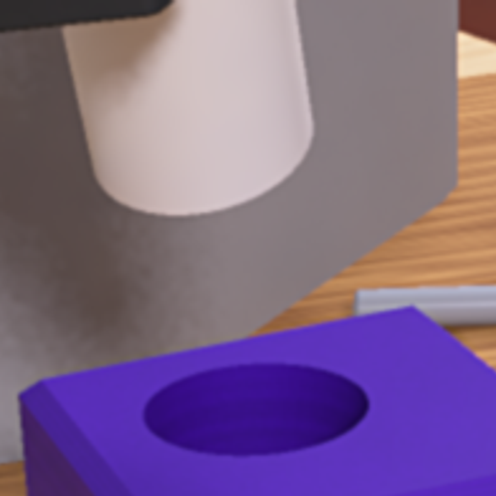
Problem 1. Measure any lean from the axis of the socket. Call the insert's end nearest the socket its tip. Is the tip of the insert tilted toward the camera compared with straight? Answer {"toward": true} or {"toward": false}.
{"toward": false}
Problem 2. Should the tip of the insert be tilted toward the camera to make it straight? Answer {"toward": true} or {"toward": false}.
{"toward": true}
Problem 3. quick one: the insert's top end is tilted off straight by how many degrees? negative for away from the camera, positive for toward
+19°
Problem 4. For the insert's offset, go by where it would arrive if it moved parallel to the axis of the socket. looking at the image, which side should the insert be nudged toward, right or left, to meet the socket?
right
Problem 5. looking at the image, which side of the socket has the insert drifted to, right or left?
left
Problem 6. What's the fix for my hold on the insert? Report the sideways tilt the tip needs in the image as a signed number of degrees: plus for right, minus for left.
-6°
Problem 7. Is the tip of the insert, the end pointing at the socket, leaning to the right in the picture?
Yes
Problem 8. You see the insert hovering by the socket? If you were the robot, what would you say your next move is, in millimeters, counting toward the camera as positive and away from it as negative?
+2 mm
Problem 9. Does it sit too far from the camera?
Yes.
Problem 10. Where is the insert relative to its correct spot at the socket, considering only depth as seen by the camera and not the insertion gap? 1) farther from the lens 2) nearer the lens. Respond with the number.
1
